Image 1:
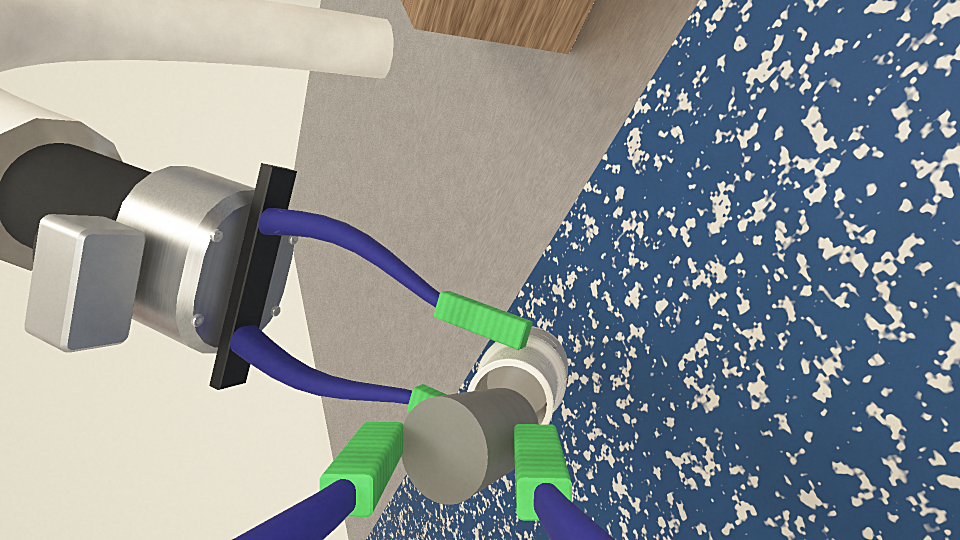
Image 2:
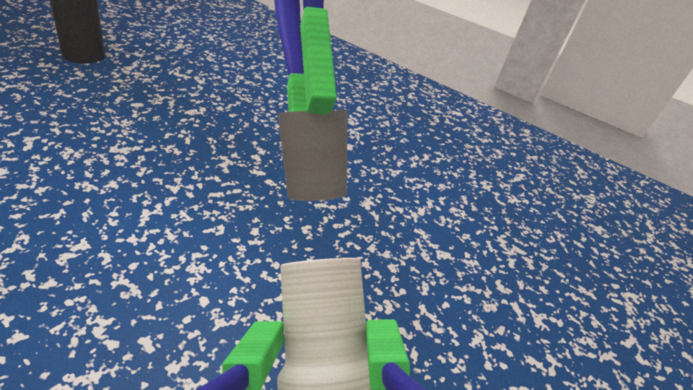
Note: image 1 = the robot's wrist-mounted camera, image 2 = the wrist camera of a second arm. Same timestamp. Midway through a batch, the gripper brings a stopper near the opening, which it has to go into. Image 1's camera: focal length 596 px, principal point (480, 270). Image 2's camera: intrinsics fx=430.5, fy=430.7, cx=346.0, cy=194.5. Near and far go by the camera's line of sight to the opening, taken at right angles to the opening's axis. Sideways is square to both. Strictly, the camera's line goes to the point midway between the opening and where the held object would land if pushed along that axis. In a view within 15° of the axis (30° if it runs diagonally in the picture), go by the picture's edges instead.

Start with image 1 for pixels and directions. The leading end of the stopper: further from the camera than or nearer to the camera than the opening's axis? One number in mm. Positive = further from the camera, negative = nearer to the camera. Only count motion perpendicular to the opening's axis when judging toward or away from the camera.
+0.2

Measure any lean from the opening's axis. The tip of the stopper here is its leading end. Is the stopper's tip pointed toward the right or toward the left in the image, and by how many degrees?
Toward the right, 20.7°

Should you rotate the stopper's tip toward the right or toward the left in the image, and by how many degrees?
Toward the left, 20.7°

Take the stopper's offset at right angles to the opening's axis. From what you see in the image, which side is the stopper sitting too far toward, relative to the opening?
The right

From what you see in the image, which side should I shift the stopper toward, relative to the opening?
The left
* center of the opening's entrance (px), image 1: (509, 403)
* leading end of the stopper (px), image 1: (503, 427)
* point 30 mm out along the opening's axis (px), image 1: (495, 430)
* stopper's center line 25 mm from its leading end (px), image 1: (452, 446)
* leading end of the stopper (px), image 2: (317, 195)
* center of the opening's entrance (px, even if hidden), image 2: (320, 261)
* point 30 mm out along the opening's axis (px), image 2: (314, 176)
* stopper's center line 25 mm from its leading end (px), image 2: (313, 123)
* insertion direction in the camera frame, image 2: [0.09, 0.98, -0.20]
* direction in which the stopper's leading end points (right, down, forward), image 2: [0.04, 0.99, 0.17]
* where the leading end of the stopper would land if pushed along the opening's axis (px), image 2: (322, 261)
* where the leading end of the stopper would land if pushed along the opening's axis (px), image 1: (513, 406)
